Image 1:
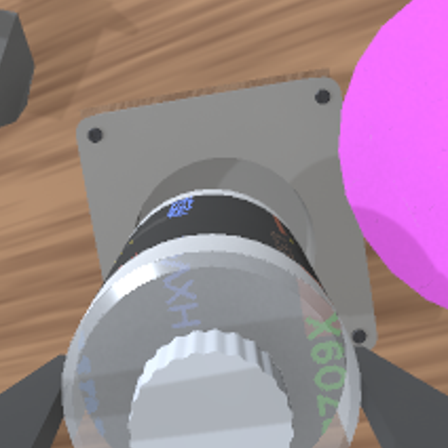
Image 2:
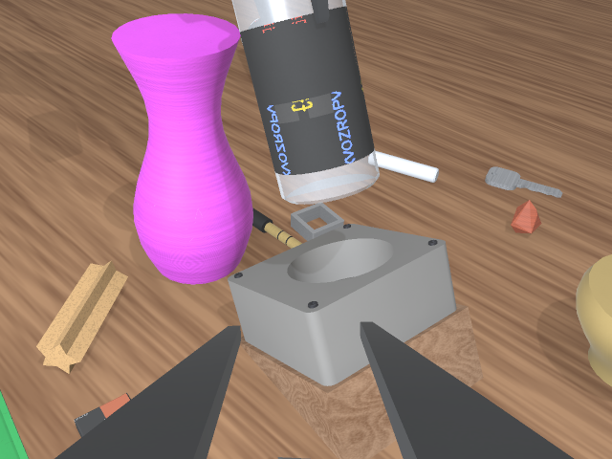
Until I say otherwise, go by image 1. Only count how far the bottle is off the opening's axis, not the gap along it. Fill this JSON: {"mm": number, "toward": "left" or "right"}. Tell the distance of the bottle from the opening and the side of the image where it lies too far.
{"mm": 4, "toward": "left"}
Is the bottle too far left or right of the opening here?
left
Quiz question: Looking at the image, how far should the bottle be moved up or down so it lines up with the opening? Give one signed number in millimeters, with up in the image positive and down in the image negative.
+2 mm
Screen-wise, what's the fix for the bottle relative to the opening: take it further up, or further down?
Take it further up on the screen.
